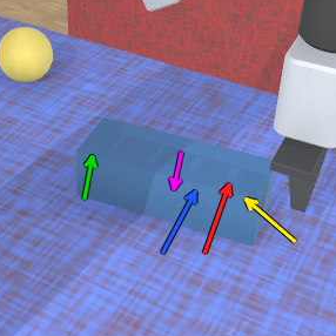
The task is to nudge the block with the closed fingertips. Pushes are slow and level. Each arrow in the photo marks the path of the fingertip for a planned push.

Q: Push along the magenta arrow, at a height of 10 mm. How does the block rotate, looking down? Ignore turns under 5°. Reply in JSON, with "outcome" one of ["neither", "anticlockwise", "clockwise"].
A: {"outcome": "neither"}
